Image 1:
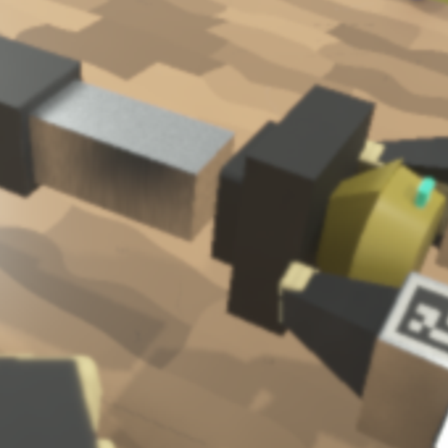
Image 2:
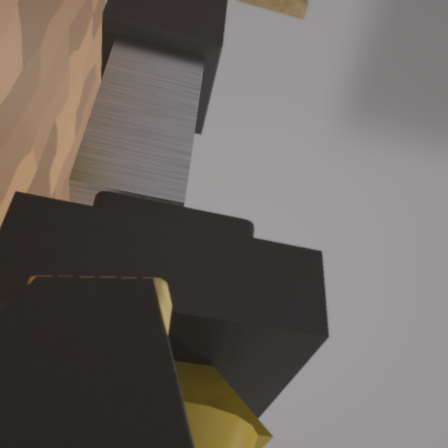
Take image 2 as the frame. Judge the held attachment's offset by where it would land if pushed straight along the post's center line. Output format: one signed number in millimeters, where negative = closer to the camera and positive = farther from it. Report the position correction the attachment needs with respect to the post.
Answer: 9.0
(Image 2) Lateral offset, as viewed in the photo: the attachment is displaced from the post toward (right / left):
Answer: Right
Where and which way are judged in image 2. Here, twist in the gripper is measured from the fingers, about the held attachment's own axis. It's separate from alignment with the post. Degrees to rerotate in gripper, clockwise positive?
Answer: -15.2°
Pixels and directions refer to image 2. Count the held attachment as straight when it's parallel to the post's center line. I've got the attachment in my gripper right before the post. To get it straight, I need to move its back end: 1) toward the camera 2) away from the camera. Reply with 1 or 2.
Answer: 2
